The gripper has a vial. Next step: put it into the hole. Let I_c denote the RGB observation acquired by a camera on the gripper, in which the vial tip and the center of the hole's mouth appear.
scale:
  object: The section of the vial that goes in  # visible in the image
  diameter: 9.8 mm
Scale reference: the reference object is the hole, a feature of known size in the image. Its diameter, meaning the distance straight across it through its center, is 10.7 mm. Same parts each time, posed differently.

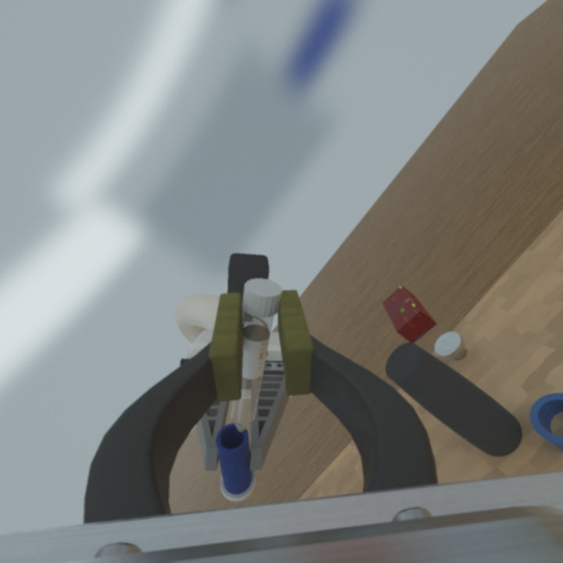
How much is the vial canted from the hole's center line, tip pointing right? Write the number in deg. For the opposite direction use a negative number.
-10

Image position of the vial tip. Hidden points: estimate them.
(240,429)

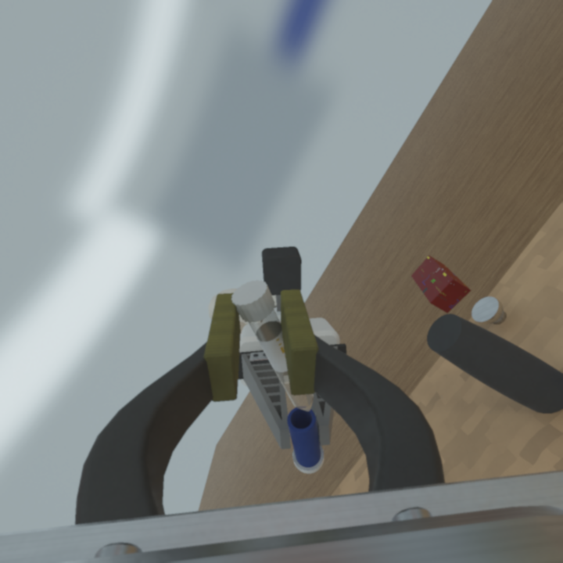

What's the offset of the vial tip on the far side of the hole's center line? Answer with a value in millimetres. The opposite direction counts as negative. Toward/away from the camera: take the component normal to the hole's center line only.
-4.1

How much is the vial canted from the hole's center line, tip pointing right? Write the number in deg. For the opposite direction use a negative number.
10

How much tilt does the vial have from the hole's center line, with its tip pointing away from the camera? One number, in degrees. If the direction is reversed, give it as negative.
3

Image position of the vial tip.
(308,408)

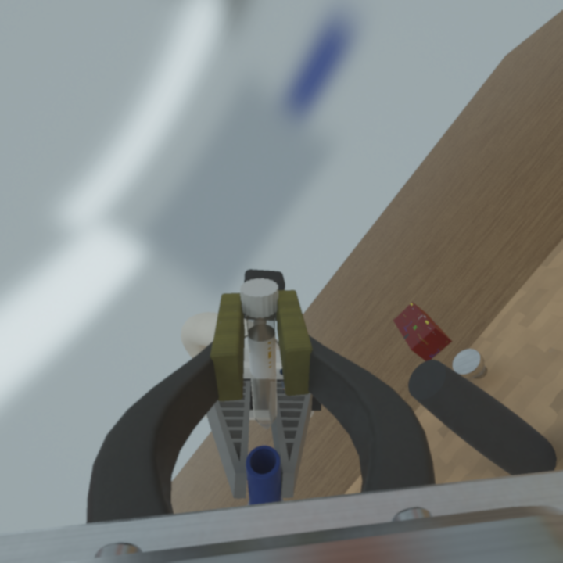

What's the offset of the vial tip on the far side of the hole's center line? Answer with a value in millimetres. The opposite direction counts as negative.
11.2

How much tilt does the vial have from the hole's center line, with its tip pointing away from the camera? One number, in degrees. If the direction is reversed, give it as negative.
4

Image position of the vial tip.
(266,427)

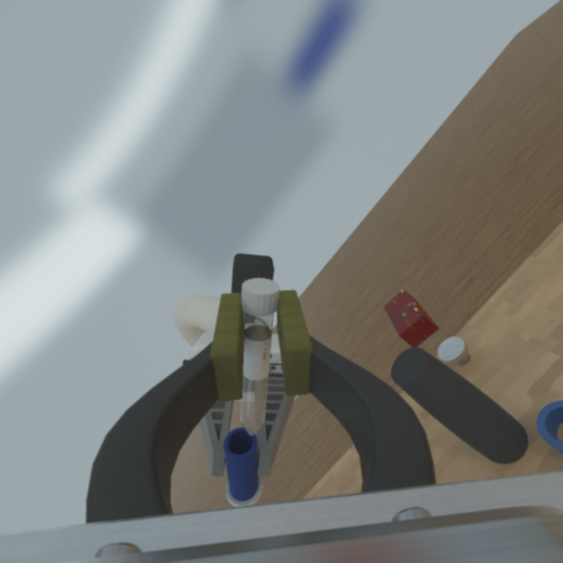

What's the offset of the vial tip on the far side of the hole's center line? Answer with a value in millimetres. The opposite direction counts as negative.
1.8

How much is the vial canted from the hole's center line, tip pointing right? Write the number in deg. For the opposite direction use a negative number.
-5

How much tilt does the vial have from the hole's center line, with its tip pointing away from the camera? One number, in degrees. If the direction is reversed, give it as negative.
-2

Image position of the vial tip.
(251,433)

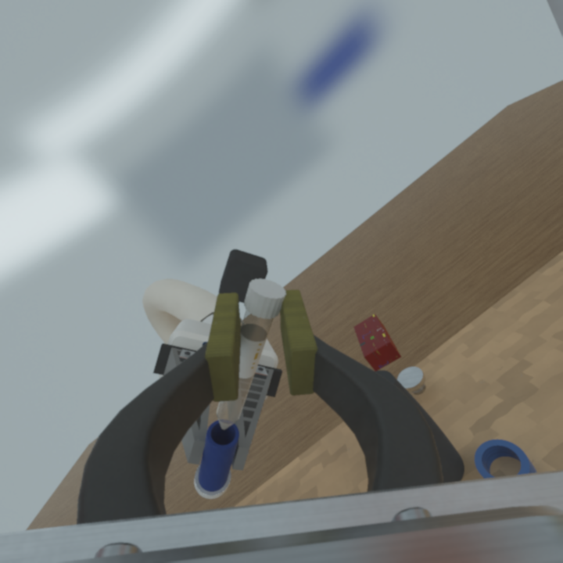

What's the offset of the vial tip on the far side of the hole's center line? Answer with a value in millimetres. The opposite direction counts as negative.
0.3

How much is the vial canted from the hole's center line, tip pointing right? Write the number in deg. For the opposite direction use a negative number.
-3

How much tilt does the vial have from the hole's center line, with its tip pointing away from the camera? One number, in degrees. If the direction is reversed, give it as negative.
0

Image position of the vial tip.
(224,426)

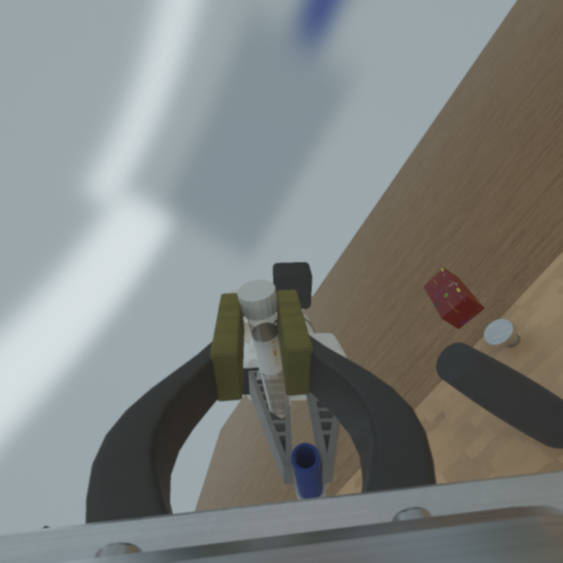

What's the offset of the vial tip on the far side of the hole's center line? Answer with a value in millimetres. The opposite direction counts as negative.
5.5

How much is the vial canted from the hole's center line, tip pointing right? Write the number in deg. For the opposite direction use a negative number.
-1

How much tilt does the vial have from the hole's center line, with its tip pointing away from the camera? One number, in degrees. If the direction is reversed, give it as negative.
1

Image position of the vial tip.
(282,415)

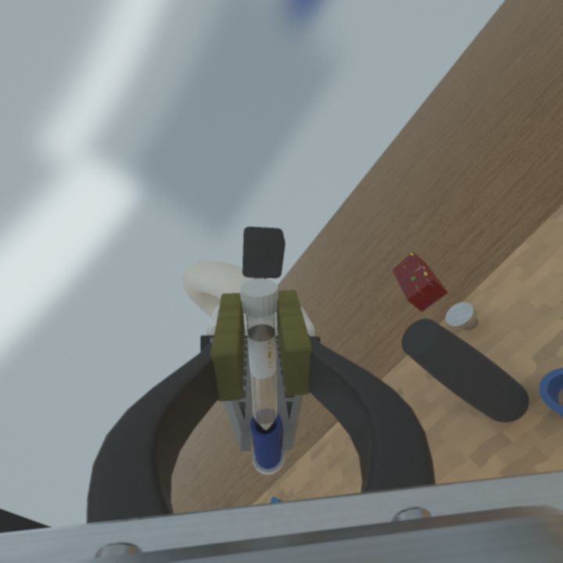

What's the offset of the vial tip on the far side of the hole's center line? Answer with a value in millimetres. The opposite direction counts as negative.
-4.0

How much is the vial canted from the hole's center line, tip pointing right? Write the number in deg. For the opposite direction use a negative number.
-1

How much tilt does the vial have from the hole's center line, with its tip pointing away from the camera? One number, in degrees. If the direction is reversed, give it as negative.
-8

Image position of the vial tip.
(266,427)

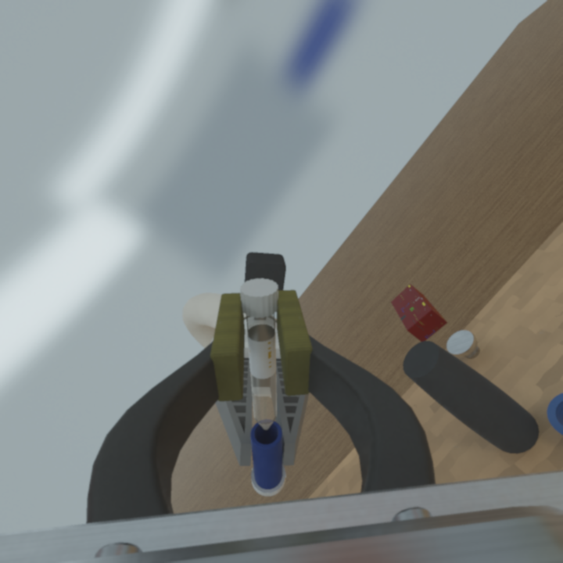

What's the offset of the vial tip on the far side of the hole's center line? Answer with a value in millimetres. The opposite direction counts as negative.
0.0

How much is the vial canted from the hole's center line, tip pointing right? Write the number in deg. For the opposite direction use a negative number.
0

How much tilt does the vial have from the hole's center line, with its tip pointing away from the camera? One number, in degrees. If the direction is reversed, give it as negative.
0

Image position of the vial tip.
(266,427)
